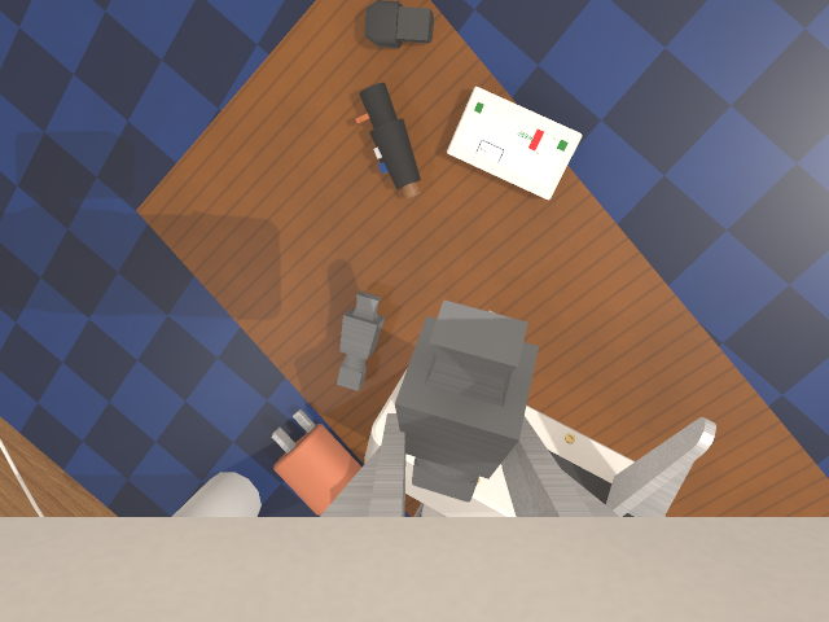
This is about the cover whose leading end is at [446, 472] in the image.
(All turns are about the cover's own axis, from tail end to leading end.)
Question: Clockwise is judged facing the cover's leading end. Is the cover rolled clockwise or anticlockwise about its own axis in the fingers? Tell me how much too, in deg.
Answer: Anticlockwise, 16.9°

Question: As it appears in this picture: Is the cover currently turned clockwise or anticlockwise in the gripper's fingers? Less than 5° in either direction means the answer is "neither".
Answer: Clockwise

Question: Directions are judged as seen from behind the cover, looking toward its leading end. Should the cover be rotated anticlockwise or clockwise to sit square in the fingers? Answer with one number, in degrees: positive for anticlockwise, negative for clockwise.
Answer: +16.9

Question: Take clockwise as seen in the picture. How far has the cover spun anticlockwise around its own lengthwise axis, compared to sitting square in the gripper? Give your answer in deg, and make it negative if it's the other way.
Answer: -16.9
